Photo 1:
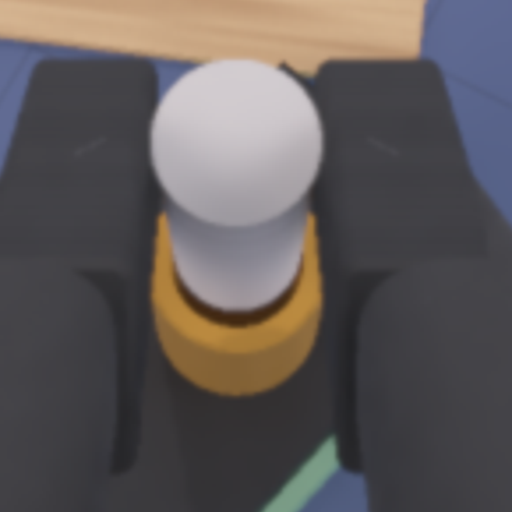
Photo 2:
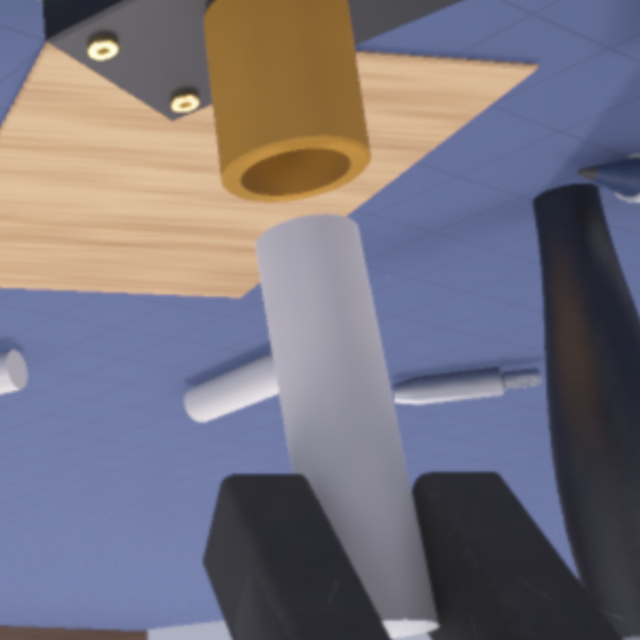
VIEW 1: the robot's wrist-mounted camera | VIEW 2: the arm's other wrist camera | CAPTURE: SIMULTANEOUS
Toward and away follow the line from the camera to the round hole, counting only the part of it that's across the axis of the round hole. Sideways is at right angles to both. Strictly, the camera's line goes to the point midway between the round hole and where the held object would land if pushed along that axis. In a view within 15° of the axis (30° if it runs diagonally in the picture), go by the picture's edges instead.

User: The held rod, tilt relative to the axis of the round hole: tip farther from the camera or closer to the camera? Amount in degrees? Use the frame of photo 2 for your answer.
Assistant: farther, 5.0 degrees
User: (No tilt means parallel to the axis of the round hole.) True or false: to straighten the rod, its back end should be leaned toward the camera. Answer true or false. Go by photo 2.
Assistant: false
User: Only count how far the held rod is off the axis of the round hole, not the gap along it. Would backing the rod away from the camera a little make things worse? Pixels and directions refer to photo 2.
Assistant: No
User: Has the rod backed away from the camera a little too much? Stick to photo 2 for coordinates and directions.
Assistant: No
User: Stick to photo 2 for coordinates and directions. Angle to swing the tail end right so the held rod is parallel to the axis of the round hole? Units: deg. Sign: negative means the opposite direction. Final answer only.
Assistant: -2.3
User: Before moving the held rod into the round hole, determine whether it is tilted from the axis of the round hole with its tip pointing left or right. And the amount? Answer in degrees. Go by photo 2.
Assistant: left, 2.3 degrees
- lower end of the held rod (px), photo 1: [237, 245]
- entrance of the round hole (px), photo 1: [237, 261]
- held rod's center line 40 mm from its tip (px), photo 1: [236, 162]
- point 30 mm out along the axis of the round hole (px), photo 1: [237, 175]
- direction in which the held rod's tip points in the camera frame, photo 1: [0.00, 0.28, 0.96]
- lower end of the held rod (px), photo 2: [306, 238]
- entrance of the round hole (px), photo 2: [295, 173]
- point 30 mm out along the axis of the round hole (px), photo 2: [325, 405]
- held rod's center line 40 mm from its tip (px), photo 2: [364, 561]
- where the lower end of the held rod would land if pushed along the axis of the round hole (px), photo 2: [297, 170]
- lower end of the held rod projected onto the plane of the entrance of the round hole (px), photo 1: [237, 269]
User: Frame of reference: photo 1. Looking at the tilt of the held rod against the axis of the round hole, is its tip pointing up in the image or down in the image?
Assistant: up
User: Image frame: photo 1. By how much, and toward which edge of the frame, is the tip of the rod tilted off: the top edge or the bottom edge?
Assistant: 5.5° toward the top edge
